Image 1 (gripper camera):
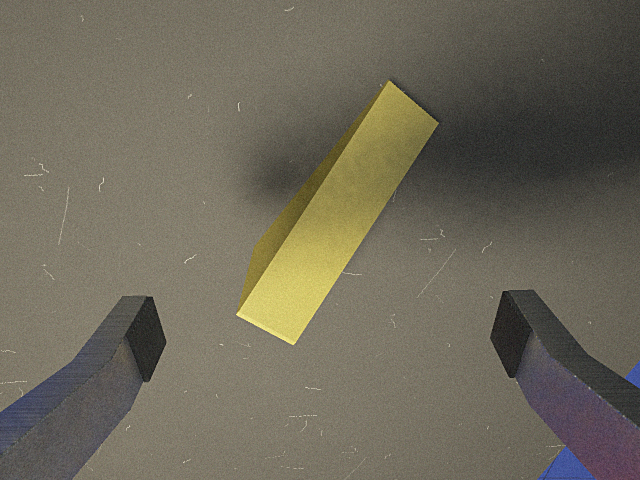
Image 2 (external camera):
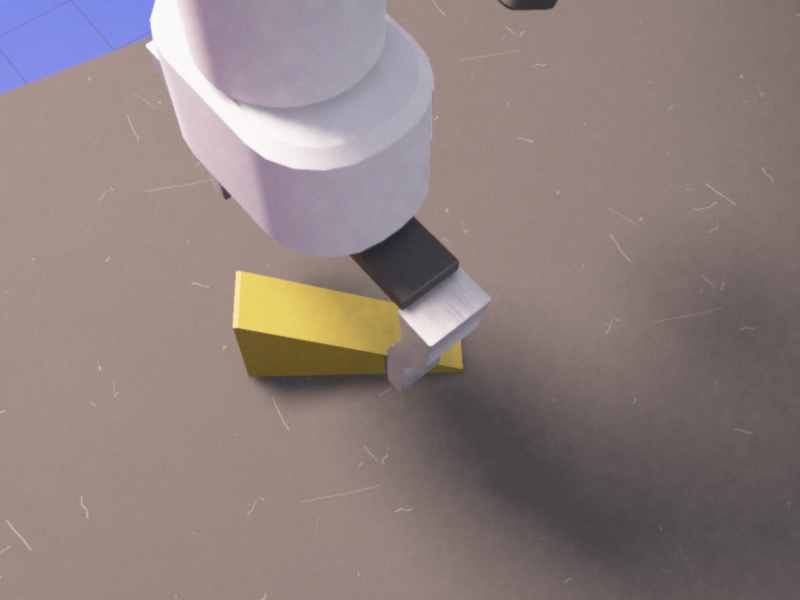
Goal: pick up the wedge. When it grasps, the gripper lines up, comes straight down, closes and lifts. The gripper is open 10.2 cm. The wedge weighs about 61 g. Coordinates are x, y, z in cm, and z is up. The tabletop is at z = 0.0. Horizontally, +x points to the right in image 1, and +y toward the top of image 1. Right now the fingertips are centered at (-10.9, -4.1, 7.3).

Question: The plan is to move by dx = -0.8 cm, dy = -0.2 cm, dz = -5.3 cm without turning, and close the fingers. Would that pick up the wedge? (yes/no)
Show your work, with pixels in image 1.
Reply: Open fingertips: (184, 237) and (427, 233)
Their height above the table: 2.0 cm
Way in: clear.
The fingers overlap it by 2.4 cm from their tips.
Width at the pads: 3.7 cm
Once gripped, the pads press on it head-on.
Weight: about 61 g
Center of mass: (317, 230), 0.4 cm horizontally from the middle of where it's gripped
The pads can hold that.
Answer: yes

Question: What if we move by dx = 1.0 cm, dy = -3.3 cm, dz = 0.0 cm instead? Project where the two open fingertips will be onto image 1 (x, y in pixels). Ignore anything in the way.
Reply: (207, 390) and (501, 386)

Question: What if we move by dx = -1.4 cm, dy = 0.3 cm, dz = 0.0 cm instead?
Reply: (113, 312) and (451, 307)

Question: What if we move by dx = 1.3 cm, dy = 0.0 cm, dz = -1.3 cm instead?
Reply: (212, 293) and (520, 288)

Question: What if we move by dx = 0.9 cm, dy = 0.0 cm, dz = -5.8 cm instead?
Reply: (228, 226) and (467, 221)
